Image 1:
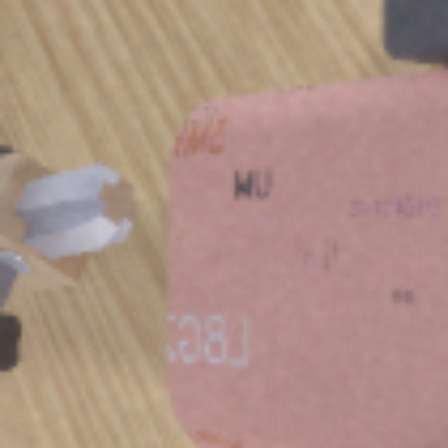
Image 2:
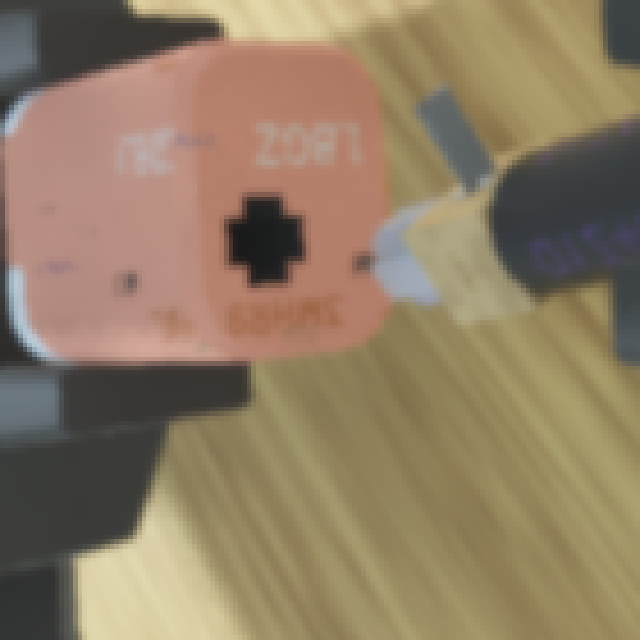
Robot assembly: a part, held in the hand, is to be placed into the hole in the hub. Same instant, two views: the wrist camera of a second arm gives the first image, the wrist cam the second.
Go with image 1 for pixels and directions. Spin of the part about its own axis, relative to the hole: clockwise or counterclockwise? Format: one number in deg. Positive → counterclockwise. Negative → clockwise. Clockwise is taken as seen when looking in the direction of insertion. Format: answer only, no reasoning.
30
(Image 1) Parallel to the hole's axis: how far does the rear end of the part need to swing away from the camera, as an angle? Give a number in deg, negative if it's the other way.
2
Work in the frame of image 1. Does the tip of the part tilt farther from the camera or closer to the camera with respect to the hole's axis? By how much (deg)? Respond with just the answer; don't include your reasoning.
2° farther
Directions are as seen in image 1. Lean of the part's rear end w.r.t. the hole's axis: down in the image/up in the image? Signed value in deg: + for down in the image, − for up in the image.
6
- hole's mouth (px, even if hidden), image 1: (236, 230)
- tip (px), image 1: (119, 201)
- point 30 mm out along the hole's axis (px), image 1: (51, 236)
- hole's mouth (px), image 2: (266, 240)
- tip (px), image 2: (393, 263)
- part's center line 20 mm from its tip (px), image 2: (532, 224)
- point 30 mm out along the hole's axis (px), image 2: (455, 218)
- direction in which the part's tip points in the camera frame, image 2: [-0.66, 0.19, 0.72]
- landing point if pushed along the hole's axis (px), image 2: (276, 272)
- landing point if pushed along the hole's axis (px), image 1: (244, 194)
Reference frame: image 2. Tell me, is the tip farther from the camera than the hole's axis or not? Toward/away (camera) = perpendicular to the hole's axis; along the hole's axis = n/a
yes
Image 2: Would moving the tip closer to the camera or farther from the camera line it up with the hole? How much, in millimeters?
0.9 mm closer
